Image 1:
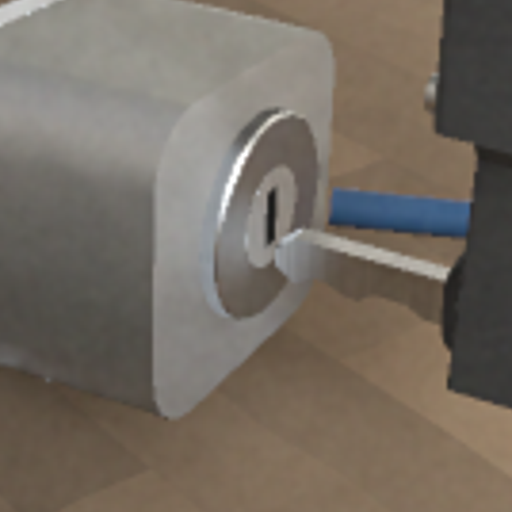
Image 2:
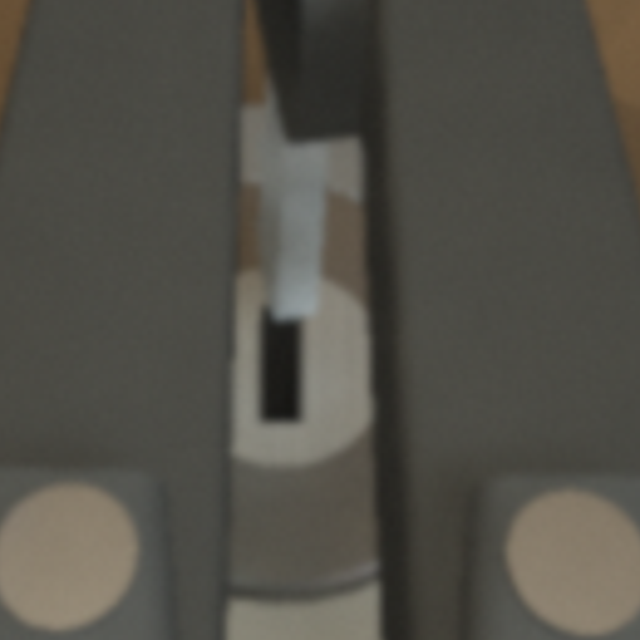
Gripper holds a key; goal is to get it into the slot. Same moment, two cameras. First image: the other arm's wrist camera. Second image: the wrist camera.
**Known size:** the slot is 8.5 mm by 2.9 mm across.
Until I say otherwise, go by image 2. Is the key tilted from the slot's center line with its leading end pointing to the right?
yes
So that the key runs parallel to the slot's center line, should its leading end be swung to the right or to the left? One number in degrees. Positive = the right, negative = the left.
-3
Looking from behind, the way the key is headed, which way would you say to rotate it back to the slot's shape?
Clockwise.
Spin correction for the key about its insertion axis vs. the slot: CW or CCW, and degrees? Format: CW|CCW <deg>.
CW 10
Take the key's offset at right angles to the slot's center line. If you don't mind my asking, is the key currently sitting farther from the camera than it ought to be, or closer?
farther
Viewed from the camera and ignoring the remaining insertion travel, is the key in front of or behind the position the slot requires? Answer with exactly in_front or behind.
behind
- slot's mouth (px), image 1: (271, 216)
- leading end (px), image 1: (278, 250)
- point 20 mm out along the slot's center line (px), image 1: (404, 253)
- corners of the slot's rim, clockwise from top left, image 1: (266, 192), (277, 185), (274, 240), (264, 248)
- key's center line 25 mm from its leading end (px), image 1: (448, 299)
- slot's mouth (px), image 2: (280, 362)
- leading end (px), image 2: (283, 287)
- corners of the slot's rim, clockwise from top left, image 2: (259, 304), (301, 306), (301, 424), (257, 422)
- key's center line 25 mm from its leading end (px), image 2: (295, 51)
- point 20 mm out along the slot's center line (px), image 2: (307, 198)
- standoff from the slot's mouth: 1 mm
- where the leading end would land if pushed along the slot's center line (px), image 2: (282, 298)
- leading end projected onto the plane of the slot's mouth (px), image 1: (269, 248)
